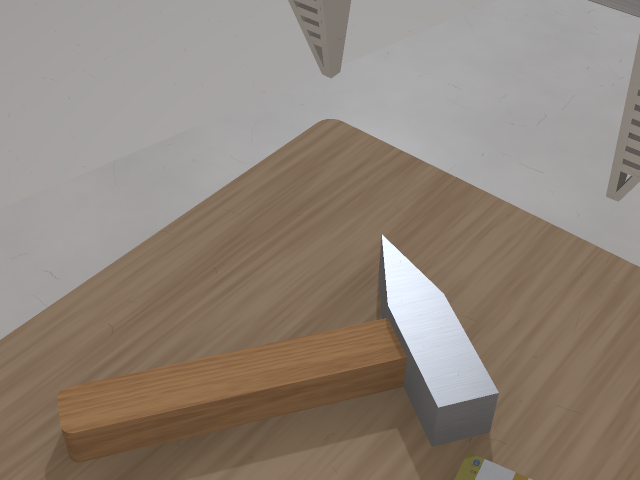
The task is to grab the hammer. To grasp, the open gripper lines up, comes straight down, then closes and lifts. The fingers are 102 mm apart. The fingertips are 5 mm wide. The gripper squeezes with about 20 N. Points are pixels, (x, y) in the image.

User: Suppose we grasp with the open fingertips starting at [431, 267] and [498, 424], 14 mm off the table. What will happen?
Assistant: It slips out as the fingers close.
